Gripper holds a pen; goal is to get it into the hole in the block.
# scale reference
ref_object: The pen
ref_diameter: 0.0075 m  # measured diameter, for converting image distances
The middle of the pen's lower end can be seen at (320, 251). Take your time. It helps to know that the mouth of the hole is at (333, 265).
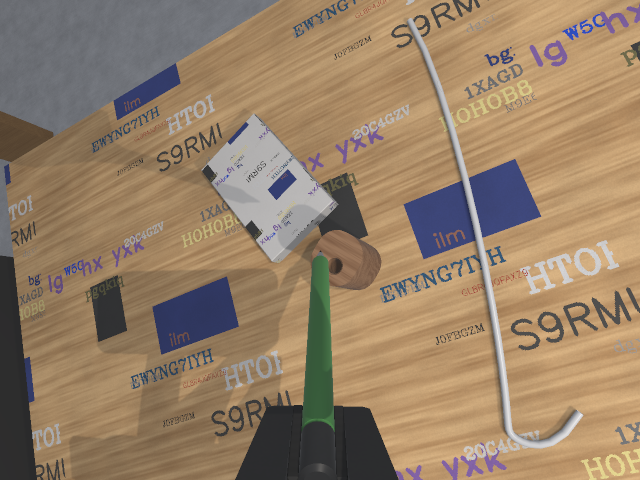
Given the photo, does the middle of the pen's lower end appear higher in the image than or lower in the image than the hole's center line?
Higher
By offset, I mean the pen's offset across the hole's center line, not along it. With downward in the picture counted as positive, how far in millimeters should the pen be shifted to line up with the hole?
+4.9 mm
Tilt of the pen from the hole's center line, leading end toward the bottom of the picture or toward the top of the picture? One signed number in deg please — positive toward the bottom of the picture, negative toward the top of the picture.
-19
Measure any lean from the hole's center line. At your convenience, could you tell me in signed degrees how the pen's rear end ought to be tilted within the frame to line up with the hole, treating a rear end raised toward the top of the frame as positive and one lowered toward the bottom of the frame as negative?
+19°
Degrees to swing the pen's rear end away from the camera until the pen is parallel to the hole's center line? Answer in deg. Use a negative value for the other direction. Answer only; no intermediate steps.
+29
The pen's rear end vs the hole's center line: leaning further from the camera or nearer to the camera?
Nearer
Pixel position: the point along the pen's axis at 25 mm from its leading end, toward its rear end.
(320, 269)
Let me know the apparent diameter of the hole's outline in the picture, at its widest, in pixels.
16
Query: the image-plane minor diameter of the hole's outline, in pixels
15
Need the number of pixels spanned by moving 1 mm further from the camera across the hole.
1.7
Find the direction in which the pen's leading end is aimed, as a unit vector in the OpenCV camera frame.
[0.00, -0.30, 0.95]
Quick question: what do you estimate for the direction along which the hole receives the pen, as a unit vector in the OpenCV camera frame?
[0.37, 0.15, 0.92]
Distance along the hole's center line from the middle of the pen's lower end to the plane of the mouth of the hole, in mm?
21.2 mm
